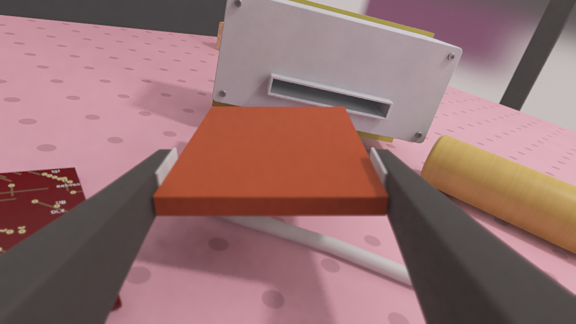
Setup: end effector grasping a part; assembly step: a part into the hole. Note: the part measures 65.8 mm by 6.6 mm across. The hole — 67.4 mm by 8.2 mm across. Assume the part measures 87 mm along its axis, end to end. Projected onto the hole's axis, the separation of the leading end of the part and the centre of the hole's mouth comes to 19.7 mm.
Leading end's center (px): [278, 112]
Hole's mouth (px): [331, 99]
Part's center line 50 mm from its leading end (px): [275, 153]
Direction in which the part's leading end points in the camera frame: [0.00, -0.42, 0.91]
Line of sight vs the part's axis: 18°
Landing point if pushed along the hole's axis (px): [276, 101]
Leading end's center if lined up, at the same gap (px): [337, 110]
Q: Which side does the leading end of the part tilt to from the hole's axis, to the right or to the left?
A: Right
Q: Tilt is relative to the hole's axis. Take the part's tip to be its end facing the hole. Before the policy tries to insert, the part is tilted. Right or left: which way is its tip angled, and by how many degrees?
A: Right, 3 degrees
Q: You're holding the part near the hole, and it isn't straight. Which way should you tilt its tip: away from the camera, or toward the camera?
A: toward
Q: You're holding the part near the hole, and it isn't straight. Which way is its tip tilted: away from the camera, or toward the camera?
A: away
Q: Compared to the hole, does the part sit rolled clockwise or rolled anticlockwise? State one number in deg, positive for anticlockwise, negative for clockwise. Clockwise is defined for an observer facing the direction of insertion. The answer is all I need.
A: 13
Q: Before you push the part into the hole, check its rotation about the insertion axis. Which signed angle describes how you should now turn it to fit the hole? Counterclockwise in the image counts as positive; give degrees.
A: -13°
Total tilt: 4°
